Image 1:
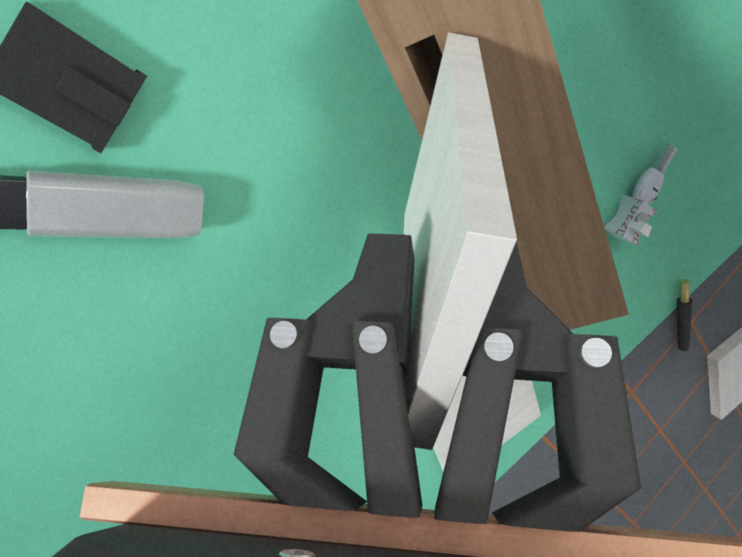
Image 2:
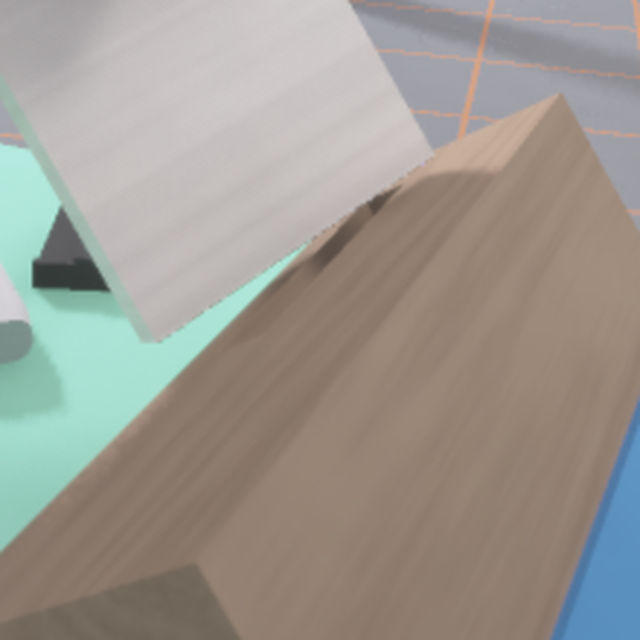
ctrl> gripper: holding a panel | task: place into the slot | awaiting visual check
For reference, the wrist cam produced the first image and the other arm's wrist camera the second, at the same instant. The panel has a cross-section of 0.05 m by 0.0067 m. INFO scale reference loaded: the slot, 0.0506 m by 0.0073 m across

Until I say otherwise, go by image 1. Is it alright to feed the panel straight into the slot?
Not yet. Turn the panel 35° anticlockwise, as seen from its rear end. Shift the panel 5.1 mm to the right and 1.4 mm further from the camera. Then guide it straight in.

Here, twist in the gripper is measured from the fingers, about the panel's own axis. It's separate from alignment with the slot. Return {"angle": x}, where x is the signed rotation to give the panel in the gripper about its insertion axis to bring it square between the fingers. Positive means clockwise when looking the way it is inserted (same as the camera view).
{"angle": -12}

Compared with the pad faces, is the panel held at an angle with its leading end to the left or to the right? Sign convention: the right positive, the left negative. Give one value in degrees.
-4
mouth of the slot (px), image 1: [457, 133]
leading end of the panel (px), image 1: [437, 135]
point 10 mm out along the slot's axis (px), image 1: [459, 153]
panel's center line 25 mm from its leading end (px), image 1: [439, 190]
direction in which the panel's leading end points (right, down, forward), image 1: [0.06, -0.66, 0.75]
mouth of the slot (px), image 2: [321, 259]
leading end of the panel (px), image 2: [294, 246]
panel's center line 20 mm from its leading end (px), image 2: [224, 122]
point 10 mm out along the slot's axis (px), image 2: [285, 196]
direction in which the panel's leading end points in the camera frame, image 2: [0.49, 0.87, 0.05]
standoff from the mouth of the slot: 2.5 mm
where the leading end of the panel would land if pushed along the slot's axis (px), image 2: [303, 261]
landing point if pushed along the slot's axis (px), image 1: [436, 130]
